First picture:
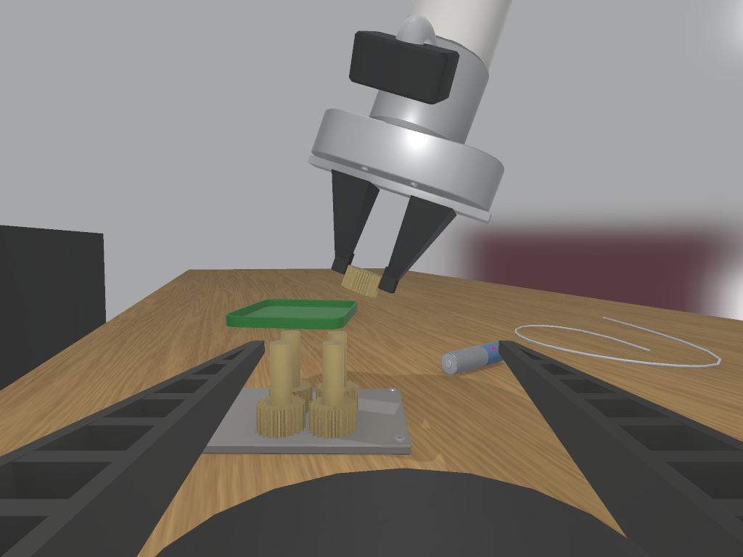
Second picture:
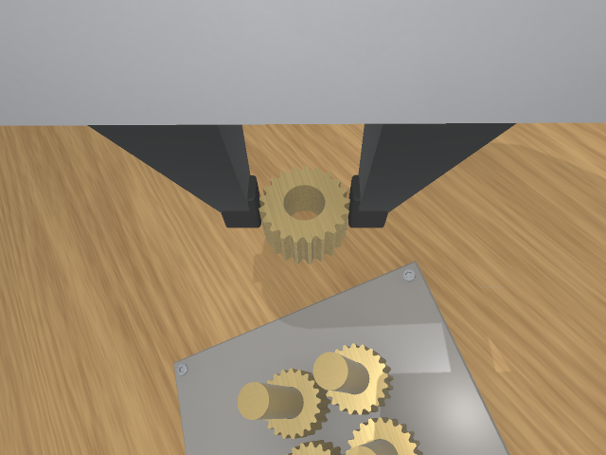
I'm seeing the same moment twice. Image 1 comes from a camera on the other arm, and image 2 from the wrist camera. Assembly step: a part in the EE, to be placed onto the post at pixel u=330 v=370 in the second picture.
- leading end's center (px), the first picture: x=358, y=290
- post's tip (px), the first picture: x=337, y=332
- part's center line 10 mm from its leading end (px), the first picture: x=363, y=277
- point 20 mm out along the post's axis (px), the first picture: x=337, y=299
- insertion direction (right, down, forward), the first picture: [-0.01, 1.00, 0.07]
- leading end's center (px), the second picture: x=305, y=226
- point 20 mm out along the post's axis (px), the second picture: x=309, y=364
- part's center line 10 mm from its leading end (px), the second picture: x=304, y=210
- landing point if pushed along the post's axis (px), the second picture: x=324, y=249
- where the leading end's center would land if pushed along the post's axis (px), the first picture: x=358, y=321
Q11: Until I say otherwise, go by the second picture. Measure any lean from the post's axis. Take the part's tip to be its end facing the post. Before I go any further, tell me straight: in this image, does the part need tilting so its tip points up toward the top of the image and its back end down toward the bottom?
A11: Yes
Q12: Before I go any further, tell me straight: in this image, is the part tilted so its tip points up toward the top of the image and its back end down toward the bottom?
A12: No
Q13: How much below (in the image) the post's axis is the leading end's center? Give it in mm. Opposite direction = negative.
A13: -41
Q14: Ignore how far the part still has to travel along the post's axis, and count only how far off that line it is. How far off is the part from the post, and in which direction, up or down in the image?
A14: 41 mm up
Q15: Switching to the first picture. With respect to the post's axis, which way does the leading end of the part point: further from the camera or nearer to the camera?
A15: further
